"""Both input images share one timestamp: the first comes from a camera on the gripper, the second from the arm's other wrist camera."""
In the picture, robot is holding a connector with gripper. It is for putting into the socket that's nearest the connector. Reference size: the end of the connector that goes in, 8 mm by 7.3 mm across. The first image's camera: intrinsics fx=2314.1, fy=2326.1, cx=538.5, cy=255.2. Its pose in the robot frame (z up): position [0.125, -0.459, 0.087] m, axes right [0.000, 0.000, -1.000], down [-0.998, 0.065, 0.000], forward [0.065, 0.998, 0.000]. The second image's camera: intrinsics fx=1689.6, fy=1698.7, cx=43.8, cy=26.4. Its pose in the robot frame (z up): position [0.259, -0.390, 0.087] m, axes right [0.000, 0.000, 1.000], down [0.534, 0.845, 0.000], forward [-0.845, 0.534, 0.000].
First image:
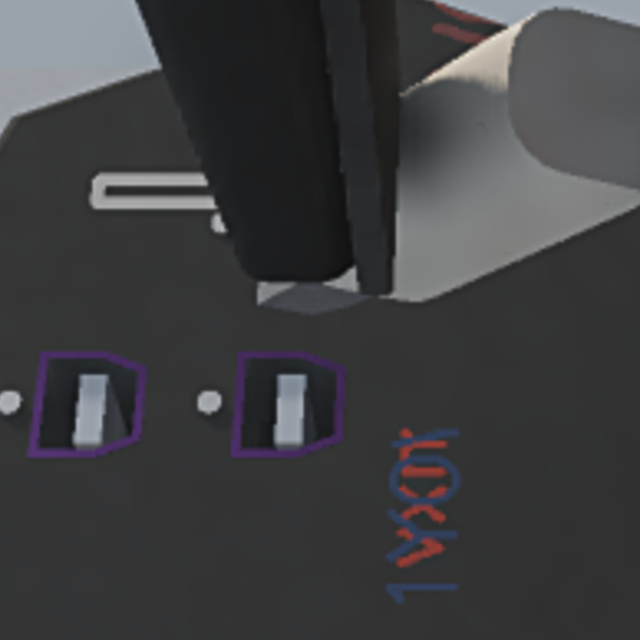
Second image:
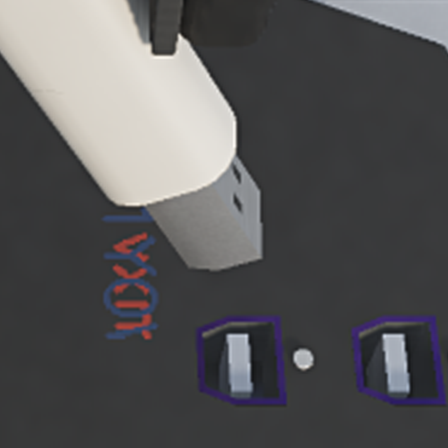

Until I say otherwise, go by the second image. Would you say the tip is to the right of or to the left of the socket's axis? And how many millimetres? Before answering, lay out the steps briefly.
Tip at (225, 235), socket at (240, 359)
Gap along the axis ≈ 27.4 mm
Pushed straight in, it lands at (202, 340)
Its miss has a component of 41.6 px left
Scale that way ≈ 9.43 px/mm
Offset = 41.6 / 9.43 = 4.4 mm
Answer: left, 4.4 mm

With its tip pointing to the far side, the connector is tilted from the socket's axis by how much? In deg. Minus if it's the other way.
-8

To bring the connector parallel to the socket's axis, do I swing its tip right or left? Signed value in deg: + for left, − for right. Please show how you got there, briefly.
Tip at (225, 235)
30 mm back along its center line: (79, 23)
If it were straight, that would be at (260, 77)
The difference has a component of 193.6 px left
At about 12.38 px/mm, that's 193.6 / 12.38 = 15.6 mm
Its rear end leans asin(15.6 / 30) = 31° that way, so its tip points right
Answer: 31

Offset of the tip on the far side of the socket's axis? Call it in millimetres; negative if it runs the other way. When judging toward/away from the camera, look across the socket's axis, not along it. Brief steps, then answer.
The second image: tip at (225, 235), socket at (240, 359)
The first image: tip at (307, 260), socket at (289, 403)
Let g be the gap along the axis, d the offset away from the second image's camera, and s the offset to the right in the second image
s ≈ -4.4 mm
In the second image it looks 10.5 mm out along the axis: 0.36 g + 0.93 d + 0.03 s = 10.5
In the first image it looks 9.9 mm out along the axis: 0.46 g - 0.77 d + 0.44 s = 9.9
Solving: g = 27.2 mm, d = 0.9 mm
Answer: 0.9

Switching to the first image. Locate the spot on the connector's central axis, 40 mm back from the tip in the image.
(568, 120)

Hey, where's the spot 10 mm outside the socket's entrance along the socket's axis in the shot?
(277, 347)

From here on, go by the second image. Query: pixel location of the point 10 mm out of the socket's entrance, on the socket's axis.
(250, 325)

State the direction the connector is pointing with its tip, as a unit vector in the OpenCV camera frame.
[0.47, 0.66, 0.59]

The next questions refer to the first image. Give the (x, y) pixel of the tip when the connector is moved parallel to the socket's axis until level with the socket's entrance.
(335, 426)
